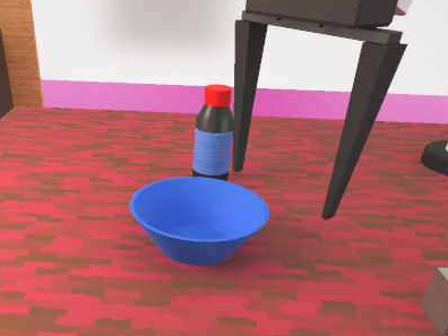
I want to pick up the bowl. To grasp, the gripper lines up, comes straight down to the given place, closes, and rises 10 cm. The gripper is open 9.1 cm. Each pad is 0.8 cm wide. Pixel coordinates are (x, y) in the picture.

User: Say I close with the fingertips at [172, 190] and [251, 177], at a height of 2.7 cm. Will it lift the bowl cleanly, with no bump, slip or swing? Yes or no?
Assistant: No
